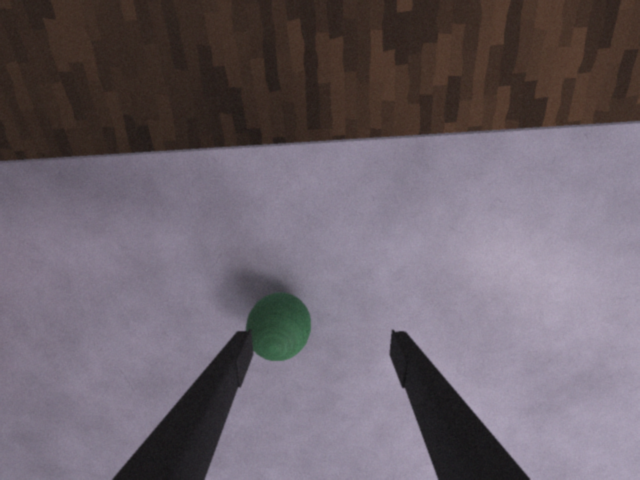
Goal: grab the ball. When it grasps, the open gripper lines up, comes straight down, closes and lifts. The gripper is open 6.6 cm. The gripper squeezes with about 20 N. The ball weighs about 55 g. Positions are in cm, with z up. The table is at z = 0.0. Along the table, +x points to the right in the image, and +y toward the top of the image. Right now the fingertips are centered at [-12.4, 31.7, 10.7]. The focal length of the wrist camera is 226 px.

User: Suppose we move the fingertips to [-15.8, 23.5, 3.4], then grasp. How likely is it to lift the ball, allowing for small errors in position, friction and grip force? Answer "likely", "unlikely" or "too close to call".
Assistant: unlikely
